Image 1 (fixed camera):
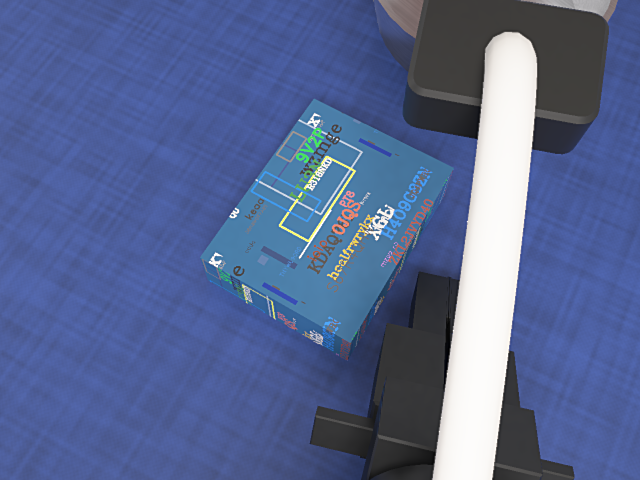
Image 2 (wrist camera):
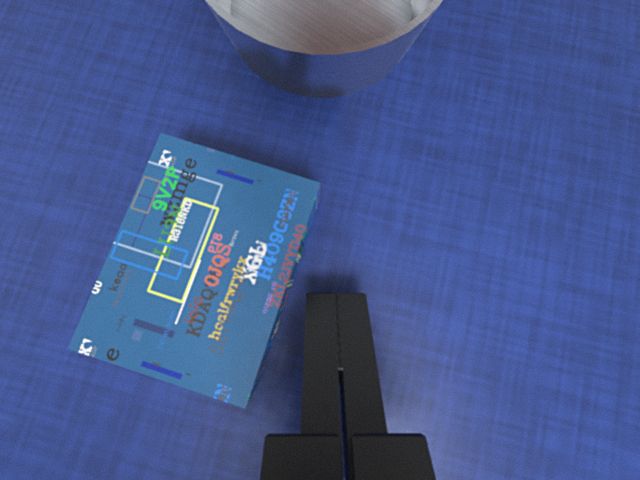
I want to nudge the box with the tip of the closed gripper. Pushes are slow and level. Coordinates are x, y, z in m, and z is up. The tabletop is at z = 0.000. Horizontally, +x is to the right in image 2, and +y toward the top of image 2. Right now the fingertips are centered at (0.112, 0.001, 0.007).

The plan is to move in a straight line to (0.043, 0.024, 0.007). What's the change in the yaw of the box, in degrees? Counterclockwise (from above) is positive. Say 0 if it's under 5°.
0

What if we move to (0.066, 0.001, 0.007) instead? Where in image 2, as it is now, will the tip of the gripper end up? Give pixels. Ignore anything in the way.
(246, 301)

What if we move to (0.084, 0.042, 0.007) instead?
(283, 224)

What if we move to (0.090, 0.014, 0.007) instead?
(292, 276)
